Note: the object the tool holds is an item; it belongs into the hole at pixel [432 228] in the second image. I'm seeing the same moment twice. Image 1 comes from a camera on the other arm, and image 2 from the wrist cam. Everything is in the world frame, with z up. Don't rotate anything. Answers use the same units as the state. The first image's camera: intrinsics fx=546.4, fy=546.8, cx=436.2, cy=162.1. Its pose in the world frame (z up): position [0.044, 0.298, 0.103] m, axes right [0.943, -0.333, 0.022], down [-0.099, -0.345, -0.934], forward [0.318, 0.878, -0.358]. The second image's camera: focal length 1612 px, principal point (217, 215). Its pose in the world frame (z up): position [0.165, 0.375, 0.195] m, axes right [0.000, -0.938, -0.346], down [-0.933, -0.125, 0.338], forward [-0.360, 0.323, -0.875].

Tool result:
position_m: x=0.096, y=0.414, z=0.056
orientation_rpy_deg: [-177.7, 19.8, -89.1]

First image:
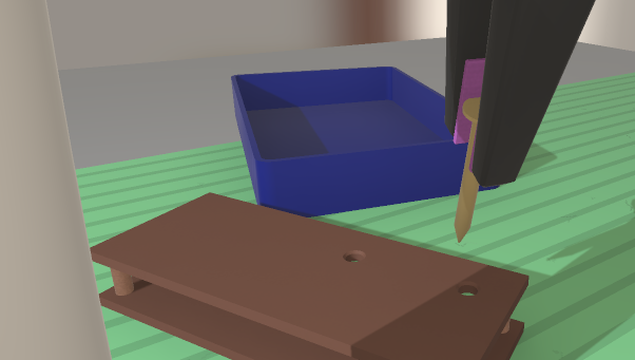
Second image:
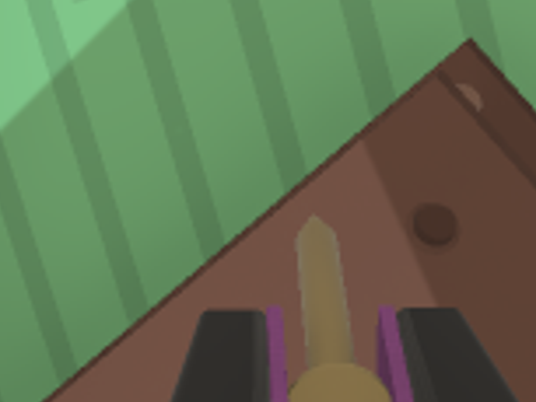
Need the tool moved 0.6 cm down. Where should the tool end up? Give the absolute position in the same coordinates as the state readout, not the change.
x=0.096, y=0.414, z=0.050

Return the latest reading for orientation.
[-177.7, 19.8, -89.1]
